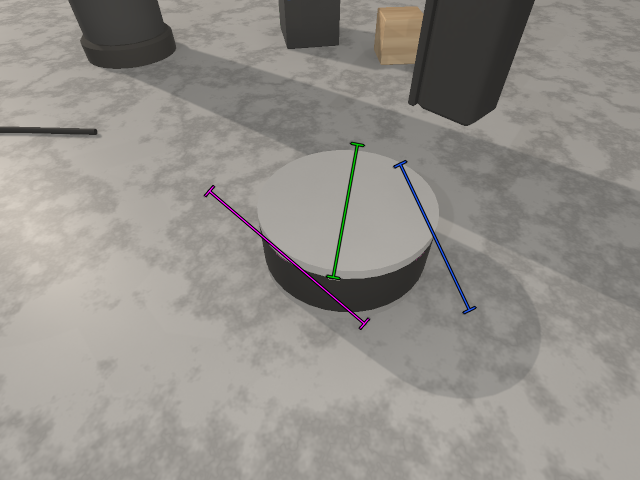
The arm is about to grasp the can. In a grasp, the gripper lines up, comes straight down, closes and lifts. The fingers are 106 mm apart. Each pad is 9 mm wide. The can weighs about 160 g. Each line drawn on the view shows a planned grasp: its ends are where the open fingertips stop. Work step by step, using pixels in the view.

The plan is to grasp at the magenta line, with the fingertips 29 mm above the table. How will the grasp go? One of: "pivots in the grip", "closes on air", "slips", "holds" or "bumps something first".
Open fingertips: [209, 191] and [364, 323]
Way in: clear.
The fingers overlap it by 6 mm from their tips.
They meet a corner or a slope.
That's too steep for friction to hold.
Answer: slips
